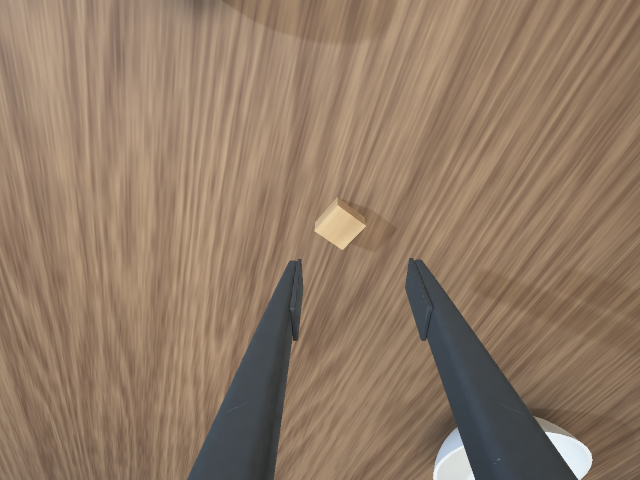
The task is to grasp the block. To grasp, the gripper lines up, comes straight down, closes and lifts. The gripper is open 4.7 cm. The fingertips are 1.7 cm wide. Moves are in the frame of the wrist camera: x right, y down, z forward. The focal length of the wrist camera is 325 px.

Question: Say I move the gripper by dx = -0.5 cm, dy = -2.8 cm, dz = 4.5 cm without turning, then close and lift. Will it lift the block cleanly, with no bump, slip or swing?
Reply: Yes.

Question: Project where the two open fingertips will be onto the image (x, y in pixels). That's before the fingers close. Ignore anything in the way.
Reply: (298, 219) and (378, 218)

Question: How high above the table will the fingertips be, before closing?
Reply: 0.4 cm

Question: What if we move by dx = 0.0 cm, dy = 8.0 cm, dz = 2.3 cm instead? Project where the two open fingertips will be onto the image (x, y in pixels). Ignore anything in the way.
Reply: (304, 422) and (394, 423)
